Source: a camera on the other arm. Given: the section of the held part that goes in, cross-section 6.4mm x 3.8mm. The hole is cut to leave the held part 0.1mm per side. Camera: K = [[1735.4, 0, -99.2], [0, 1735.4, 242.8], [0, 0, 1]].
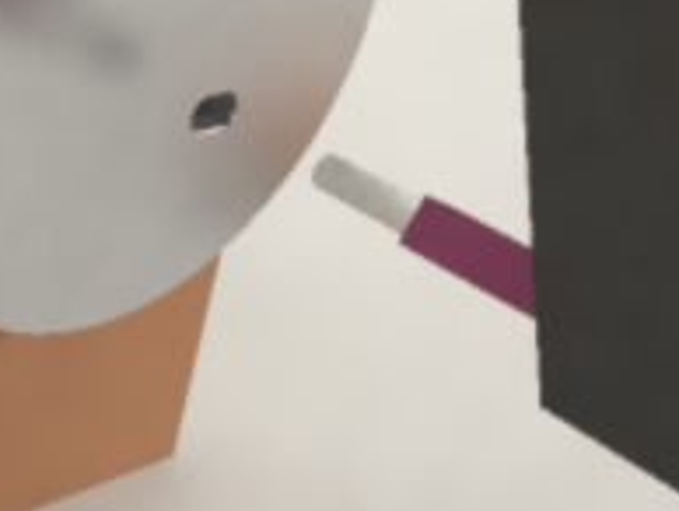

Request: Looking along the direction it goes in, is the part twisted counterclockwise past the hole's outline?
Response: No.

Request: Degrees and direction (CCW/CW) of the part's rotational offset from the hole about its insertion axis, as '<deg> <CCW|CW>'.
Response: 26.0 CW
